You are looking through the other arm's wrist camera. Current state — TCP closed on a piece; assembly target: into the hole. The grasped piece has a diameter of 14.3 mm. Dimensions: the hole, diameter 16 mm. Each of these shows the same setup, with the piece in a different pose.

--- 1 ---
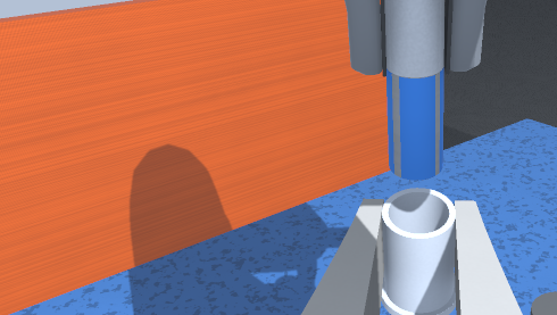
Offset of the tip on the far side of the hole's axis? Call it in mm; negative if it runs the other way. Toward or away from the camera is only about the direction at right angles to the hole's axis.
6.1
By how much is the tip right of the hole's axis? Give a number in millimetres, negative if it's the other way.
-0.7
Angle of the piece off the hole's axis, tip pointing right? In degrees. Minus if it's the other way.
0
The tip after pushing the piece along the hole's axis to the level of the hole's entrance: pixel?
(416, 196)
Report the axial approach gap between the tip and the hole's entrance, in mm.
10.4

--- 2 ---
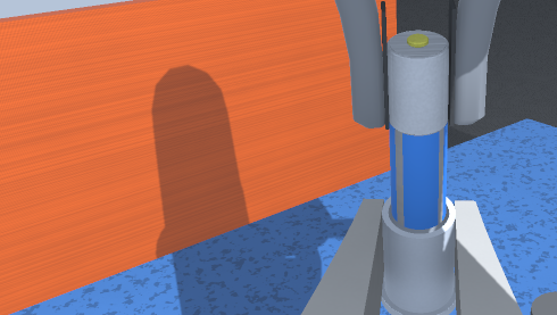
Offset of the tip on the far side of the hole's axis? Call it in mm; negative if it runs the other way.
0.0
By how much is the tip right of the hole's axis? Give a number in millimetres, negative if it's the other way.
0.0
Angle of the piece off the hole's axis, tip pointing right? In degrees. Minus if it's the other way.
0
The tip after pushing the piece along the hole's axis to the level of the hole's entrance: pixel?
(418, 212)
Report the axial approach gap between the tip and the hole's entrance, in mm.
0.1

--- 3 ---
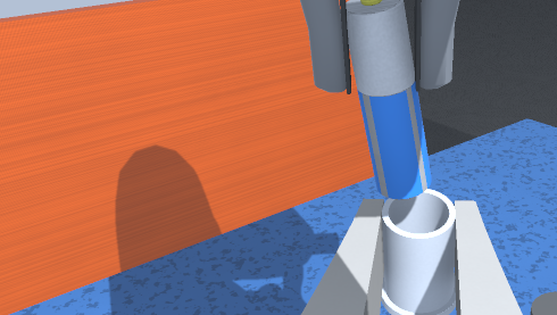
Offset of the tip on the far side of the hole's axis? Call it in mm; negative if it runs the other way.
0.1
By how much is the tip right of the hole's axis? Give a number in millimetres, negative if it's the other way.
-3.7
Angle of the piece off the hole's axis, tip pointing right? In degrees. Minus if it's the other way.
8
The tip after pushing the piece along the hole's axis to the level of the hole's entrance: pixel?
(404, 211)
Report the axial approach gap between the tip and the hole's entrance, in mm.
9.5
